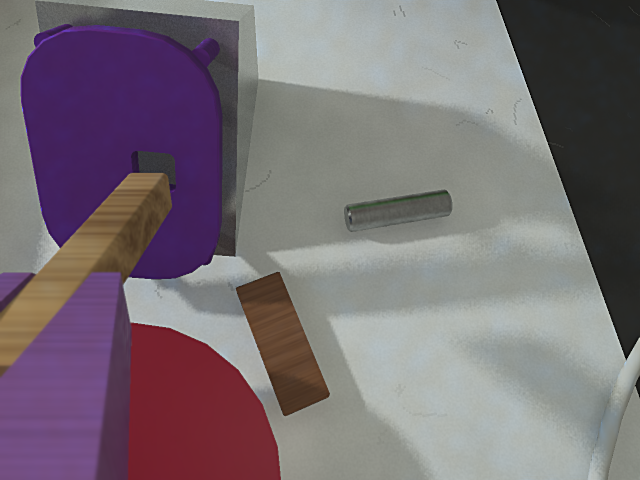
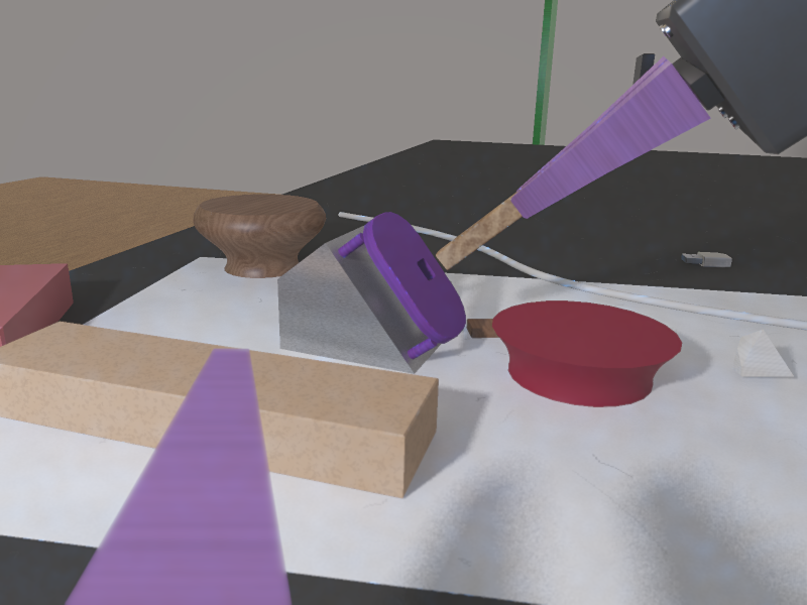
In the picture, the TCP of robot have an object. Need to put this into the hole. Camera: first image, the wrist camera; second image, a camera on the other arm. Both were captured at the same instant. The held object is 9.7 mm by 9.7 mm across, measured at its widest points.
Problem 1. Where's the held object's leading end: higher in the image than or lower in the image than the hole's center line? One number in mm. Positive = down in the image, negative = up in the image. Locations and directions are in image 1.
1
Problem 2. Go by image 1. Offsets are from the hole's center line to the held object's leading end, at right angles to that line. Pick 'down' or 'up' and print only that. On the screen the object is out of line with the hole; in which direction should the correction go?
up
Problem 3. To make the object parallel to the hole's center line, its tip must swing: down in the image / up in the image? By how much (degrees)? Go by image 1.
Up, 3 deg
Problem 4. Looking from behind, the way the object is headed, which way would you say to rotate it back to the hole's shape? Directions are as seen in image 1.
Clockwise.
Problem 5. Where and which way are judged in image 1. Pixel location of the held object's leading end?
[150, 191]
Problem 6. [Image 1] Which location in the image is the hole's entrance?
[153, 172]
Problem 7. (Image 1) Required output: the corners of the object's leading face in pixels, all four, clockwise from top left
[127, 172], [167, 172], [172, 209], [133, 209]
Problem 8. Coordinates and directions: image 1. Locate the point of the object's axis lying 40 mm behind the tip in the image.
[85, 276]
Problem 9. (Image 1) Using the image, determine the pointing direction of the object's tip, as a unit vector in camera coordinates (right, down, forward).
[0.00, -0.45, 0.89]
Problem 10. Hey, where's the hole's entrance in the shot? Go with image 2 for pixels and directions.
[426, 269]
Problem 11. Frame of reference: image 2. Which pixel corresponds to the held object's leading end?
[443, 260]
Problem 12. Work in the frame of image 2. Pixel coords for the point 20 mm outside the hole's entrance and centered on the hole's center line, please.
[458, 248]
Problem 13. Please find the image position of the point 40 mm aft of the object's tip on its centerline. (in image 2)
[509, 211]
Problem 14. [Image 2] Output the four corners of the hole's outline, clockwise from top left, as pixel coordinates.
[416, 262], [423, 257], [436, 276], [428, 281]
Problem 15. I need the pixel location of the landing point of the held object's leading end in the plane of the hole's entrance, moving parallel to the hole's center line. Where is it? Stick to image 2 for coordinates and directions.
[428, 270]
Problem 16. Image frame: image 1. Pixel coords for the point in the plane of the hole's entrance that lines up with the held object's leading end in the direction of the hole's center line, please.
[161, 175]
